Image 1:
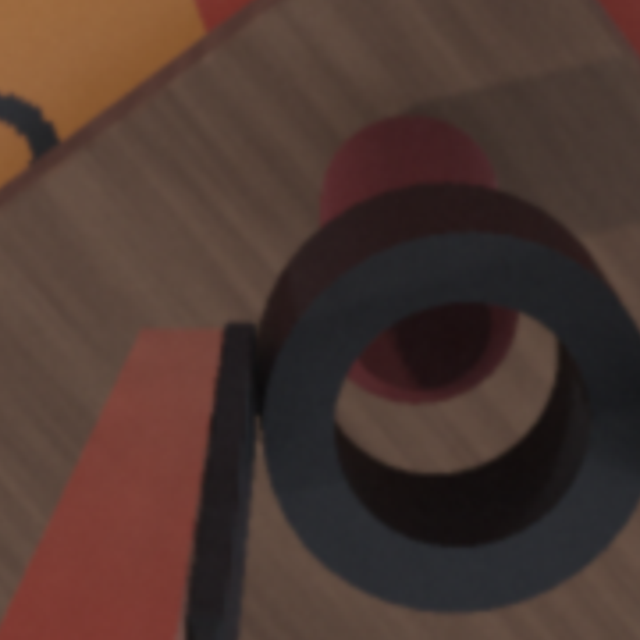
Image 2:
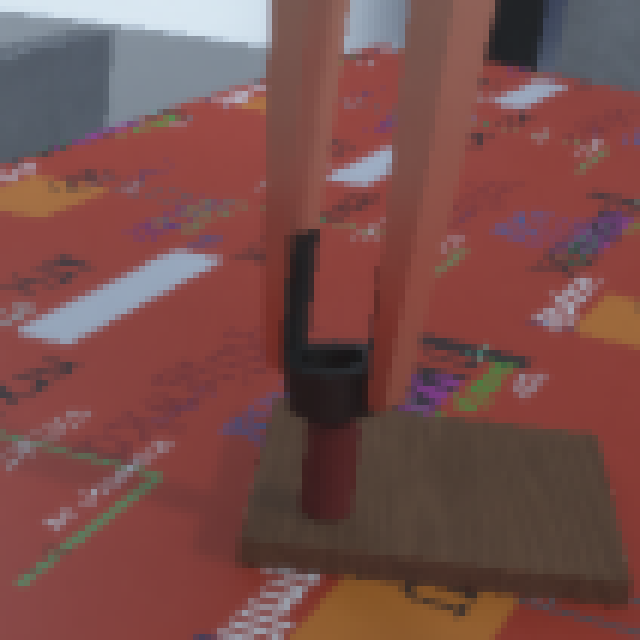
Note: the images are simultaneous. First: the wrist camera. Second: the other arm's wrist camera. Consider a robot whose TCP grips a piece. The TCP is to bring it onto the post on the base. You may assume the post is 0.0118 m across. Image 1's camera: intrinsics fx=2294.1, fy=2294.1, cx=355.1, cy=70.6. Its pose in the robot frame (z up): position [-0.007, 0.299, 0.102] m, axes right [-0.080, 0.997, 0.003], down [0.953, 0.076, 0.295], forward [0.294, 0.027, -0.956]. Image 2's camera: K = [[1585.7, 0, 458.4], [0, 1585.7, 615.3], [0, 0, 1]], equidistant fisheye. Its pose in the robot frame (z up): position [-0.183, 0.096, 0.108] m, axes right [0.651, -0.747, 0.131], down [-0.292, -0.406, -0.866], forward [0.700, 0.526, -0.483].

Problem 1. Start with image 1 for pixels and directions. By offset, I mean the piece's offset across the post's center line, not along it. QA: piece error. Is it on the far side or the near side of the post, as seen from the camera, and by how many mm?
Far side, 0.9 mm
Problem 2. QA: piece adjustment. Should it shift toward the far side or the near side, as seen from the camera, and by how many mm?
Near side, 0.9 mm
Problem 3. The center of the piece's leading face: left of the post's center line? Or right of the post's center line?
right
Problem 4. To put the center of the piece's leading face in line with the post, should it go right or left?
left
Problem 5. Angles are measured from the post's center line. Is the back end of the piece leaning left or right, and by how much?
Right, 5°
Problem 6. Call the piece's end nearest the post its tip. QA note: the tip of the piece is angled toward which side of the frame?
Left
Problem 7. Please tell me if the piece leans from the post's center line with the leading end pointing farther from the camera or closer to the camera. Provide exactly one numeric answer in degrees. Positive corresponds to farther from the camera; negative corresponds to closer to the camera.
+5
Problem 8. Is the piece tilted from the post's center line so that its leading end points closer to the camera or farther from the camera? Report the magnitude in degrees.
5 deg farther
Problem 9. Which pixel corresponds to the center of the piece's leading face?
(438, 360)
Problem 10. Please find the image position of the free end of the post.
(419, 324)
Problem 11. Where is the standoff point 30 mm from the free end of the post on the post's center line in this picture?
(438, 590)
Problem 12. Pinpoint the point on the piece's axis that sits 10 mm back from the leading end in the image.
(462, 422)
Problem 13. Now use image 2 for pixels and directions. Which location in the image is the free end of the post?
(334, 420)
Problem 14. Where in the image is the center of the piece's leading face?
(335, 403)
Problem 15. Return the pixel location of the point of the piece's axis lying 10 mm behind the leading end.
(333, 359)
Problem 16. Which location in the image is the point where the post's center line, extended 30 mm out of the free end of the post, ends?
(349, 285)
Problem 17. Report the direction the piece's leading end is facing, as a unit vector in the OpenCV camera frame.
[-0.01, 0.86, 0.51]
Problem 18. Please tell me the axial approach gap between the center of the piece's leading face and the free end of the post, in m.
0.0033
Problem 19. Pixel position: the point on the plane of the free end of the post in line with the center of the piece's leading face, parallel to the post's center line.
(333, 417)
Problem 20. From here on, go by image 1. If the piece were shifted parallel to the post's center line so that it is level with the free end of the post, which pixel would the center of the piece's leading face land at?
(436, 336)
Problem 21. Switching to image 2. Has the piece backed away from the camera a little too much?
Yes
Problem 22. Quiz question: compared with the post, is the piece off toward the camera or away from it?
Away from it
